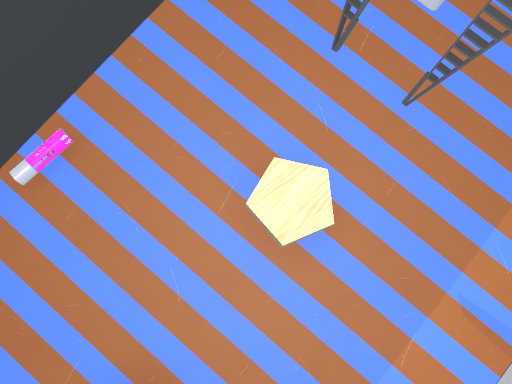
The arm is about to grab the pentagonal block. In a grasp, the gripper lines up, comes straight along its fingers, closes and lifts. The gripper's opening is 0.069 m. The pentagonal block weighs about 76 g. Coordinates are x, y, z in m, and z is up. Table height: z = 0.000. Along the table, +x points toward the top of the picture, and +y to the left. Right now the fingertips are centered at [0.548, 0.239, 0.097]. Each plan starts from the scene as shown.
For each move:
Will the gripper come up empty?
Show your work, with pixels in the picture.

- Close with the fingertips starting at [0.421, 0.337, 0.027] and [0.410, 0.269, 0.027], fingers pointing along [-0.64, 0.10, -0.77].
Open fingertips: [253, 235] and [326, 246]
Their height above the table: 0.027 m
Way in: clear.
The fingers overlap it by 0.002 m from their tips.
They meet a corner or a slope.
That's too steep for friction to hold.
Answer: Yes.

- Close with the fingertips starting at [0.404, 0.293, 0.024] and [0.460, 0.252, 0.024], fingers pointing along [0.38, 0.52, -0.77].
Open fingertips: [300, 253] and [342, 194]
Their height above the table: 0.024 m
Way in: clear.
The fingers overlap it by 0.007 m from their tips.
They meet a corner or a slope.
That's too steep for friction to hold.
Answer: Yes.
